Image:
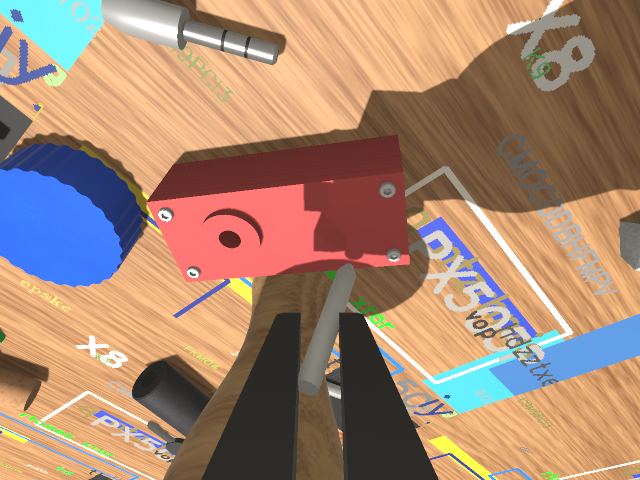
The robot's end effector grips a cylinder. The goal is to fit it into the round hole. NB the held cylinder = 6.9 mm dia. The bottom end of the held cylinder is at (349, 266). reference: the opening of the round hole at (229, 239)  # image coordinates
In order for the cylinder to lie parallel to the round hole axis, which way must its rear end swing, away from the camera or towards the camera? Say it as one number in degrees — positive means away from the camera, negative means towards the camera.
-4

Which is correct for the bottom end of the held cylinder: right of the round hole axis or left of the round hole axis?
Right

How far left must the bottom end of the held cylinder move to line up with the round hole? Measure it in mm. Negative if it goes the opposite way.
43.8

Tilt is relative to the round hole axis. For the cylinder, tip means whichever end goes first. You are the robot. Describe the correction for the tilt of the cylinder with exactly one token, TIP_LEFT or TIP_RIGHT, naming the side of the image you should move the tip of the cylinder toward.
TIP_LEFT

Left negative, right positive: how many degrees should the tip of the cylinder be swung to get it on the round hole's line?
-11°

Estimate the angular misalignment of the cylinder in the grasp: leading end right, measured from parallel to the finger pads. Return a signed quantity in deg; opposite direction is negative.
16
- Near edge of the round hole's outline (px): (230, 230)
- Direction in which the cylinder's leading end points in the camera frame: [0.28, -0.62, 0.73]
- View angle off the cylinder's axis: 45 degrees
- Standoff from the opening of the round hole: 2.4 mm
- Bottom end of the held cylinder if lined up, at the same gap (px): (228, 243)
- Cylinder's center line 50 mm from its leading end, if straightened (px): (344, 391)
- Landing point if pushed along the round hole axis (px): (349, 261)
